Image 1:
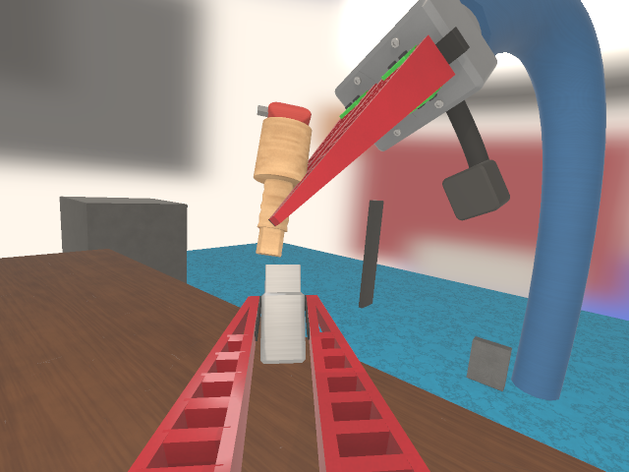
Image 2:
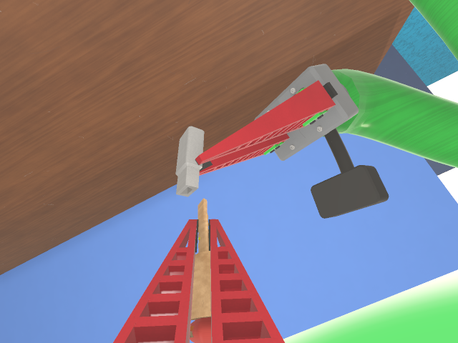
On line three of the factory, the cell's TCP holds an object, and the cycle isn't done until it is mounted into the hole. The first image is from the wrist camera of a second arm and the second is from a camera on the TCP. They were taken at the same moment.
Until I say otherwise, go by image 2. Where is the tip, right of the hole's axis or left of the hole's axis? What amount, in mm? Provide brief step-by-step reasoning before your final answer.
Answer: Tip at (202, 202), hole at (186, 191)
Gap along the axis ≈ 2.3 mm
Pushed straight in, it lands at (202, 198)
Its miss has a component of 16.5 px right
Scale that way ≈ 1.68 px/mm
Offset = 16.5 / 1.68 = 9.8 mm
Final answer: 9.8 mm right

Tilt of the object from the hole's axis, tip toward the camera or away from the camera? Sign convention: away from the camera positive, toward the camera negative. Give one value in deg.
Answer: 7

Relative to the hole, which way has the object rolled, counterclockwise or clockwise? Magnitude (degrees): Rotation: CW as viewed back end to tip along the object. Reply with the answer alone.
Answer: 6 degrees counterclockwise

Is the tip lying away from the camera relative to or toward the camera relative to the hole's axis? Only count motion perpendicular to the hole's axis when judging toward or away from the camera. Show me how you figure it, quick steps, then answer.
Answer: Image 2: tip at (202, 202), hole at (186, 191)
Image 1: tip at (268, 254), hole at (283, 266)
Let g be the gap along the axis, d the offset away from image 2's camera, and s the offset to the right in image 2
s ≈ 9.8 mm
In image 2 it looks 6.0 mm out along the axis: 0.92 g + 0.39 d - 0.02 s = 6.0
In image 1 it looks -5.9 mm across the axis (right is positive): -0.93 d + 0.37 s = -5.9
Solving: g = 2.4 mm, d = 10.2 mm
Final answer: away

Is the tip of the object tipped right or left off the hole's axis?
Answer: left

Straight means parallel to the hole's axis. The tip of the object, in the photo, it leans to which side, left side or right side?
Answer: left
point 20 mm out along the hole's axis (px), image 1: (283, 224)
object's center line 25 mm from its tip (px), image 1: (276, 198)
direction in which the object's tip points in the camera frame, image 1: [-0.11, 0.96, -0.27]
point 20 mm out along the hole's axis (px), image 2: (183, 225)
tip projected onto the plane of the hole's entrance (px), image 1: (268, 260)

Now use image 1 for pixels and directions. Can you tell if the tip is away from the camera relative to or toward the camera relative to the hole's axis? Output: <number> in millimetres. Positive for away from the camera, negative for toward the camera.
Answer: -12.8

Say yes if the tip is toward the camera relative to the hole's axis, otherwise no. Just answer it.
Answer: yes
